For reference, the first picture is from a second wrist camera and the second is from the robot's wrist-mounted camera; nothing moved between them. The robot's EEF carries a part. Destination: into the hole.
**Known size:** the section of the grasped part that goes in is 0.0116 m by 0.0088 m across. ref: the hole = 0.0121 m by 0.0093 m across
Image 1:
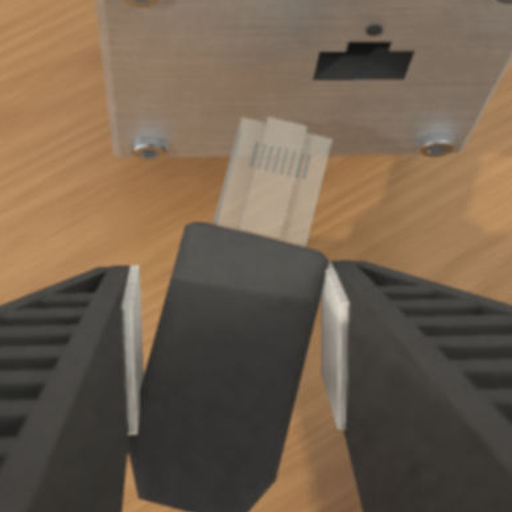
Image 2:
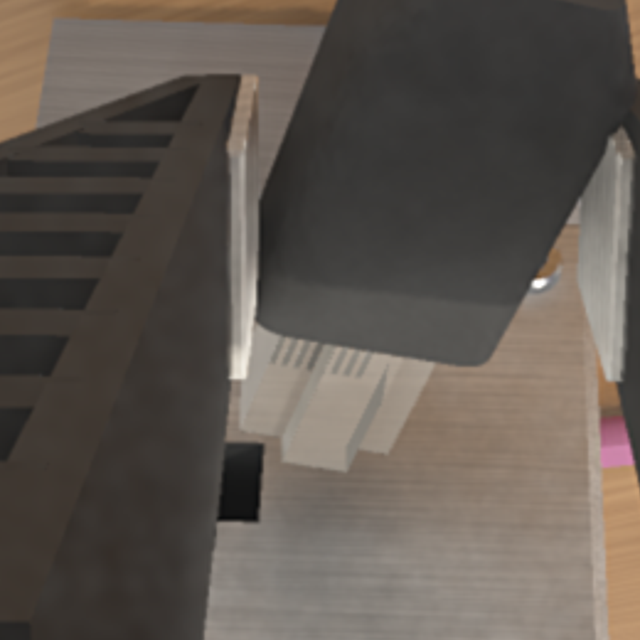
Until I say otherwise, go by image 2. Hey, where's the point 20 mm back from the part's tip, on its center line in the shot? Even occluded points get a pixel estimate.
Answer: (390, 245)
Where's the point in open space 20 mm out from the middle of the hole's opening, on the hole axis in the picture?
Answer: (168, 352)
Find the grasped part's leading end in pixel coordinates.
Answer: (313, 408)
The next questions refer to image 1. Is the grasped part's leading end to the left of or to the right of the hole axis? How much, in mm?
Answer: 10.3 mm left
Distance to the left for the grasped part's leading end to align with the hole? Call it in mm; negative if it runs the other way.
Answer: -10.3
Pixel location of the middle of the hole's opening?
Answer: (362, 65)
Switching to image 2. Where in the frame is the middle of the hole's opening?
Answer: (186, 479)
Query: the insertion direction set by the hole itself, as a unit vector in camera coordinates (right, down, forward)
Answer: [-0.01, 0.60, 0.80]
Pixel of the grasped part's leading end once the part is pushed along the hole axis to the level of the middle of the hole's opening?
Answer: (314, 462)
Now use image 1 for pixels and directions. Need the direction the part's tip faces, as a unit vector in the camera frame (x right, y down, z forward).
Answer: [0.25, -0.95, 0.20]
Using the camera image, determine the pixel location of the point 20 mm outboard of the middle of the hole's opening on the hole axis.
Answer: (375, 209)
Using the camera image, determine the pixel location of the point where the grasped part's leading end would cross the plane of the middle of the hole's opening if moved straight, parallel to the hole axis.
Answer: (282, 74)
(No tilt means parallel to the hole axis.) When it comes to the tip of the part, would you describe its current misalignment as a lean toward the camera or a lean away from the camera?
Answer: Toward
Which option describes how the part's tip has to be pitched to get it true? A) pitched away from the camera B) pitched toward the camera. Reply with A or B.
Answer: A
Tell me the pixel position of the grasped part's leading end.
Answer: (285, 135)
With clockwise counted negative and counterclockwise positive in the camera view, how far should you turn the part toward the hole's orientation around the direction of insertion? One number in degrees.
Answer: -2°
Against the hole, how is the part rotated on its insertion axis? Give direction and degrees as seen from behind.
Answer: Anticlockwise 2°
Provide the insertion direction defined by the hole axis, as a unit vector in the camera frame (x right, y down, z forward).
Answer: [-0.03, -0.94, 0.33]
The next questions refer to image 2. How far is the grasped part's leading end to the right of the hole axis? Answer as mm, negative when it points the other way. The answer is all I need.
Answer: 10.3
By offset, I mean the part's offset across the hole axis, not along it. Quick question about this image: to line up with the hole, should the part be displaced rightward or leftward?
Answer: It should be displaced leftward.
